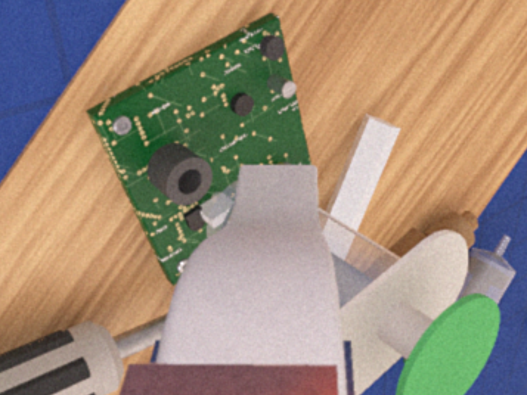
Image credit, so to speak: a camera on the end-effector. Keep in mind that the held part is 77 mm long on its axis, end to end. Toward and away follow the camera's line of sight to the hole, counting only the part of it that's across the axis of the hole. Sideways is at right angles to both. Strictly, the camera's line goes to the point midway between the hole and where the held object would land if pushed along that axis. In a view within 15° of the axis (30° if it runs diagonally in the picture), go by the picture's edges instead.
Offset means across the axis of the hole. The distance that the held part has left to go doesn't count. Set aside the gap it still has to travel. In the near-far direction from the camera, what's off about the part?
It's too far from the camera.

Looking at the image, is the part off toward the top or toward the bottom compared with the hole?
It's off toward the top of the image.

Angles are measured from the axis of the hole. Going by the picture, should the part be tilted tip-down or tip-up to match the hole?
tip-up

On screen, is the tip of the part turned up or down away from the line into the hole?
down

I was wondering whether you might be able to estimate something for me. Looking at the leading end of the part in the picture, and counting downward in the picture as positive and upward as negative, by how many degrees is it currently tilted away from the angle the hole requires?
+2°
